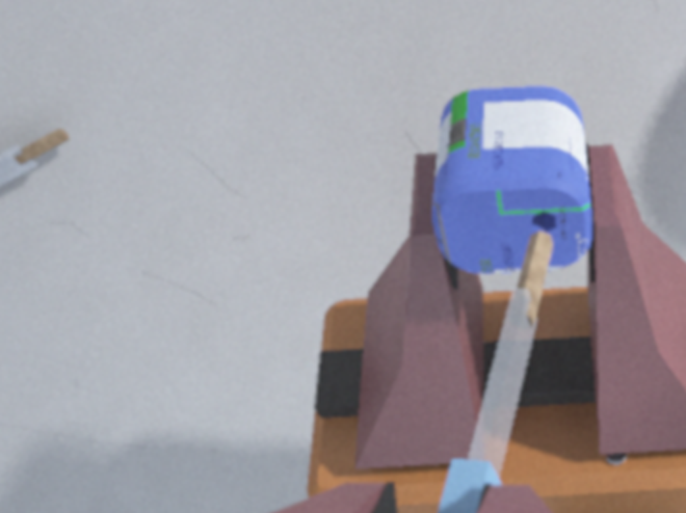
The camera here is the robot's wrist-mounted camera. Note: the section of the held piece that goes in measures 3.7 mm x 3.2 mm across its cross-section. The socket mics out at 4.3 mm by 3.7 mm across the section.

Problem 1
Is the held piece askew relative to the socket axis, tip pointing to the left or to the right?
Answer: right
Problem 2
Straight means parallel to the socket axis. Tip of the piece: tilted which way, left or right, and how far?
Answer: 12° to the right
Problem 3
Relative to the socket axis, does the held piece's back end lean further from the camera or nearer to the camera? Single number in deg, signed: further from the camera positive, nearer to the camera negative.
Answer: +7
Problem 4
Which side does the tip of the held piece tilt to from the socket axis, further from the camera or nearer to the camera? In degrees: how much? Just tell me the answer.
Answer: 7° nearer
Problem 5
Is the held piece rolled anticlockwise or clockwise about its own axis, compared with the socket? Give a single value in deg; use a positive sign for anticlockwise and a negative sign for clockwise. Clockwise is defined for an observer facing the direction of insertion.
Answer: +7
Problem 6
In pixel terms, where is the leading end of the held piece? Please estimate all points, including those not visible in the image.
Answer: (541, 239)
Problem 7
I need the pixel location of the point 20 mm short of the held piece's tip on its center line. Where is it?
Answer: (514, 347)
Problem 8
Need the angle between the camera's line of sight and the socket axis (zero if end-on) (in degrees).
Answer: 38
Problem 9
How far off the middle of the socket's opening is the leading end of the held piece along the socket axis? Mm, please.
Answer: 5.1 mm
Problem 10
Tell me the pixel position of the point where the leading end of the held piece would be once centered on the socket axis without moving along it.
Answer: (545, 244)
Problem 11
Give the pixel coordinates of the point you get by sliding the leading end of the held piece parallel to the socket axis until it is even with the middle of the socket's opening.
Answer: (541, 217)
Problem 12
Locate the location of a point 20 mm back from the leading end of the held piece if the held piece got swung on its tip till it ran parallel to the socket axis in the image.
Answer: (545, 337)
